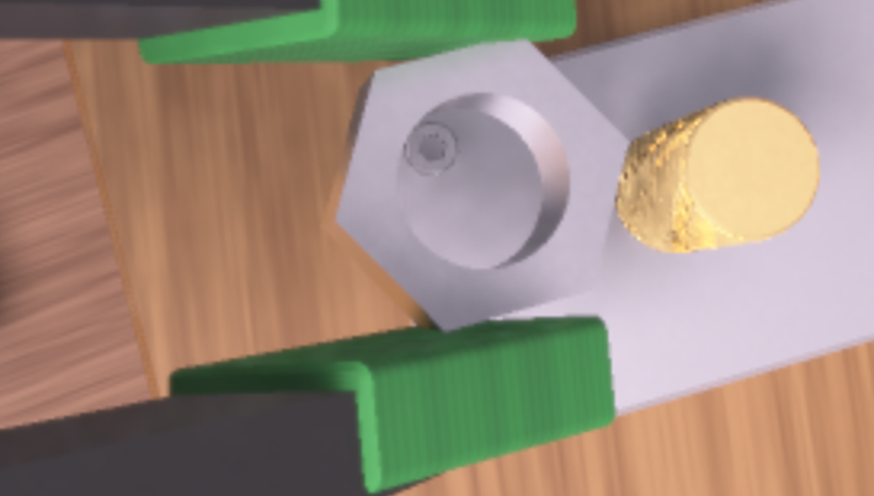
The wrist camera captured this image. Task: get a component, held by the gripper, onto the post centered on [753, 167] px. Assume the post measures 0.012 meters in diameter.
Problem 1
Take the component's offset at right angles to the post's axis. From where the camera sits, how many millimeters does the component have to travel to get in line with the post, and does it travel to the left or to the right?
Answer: 25 mm, to the right
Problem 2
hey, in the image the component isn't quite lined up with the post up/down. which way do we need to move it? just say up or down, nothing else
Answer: up
